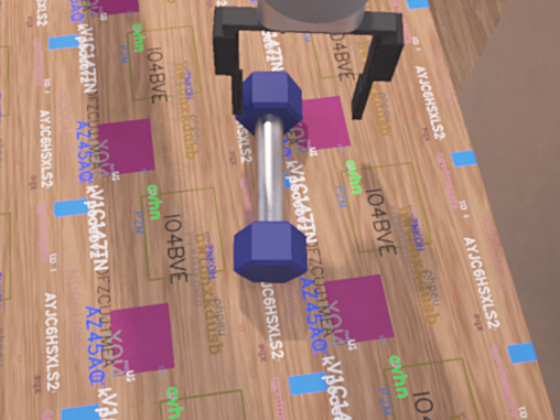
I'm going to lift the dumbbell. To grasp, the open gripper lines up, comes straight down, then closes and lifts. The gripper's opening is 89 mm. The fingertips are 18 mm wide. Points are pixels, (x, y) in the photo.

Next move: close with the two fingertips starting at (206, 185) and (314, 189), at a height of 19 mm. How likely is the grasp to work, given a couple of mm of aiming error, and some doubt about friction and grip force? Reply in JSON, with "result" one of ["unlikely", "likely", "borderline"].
{"result": "likely"}
